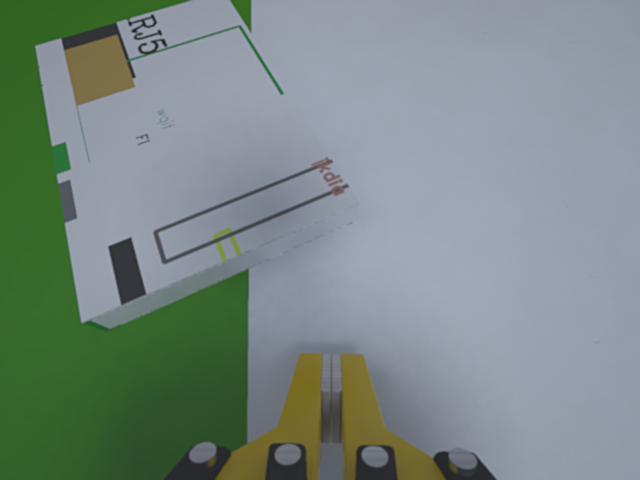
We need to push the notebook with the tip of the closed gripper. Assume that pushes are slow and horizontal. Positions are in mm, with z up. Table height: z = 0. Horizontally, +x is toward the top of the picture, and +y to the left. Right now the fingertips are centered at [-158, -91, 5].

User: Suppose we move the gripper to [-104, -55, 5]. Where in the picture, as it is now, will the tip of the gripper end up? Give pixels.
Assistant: [231, 217]

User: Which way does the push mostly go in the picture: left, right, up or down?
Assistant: up

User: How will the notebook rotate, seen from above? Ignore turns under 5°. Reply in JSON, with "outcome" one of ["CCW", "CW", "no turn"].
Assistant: {"outcome": "no turn"}

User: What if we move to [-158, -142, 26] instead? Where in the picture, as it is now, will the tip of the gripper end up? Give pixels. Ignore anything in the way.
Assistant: [551, 367]
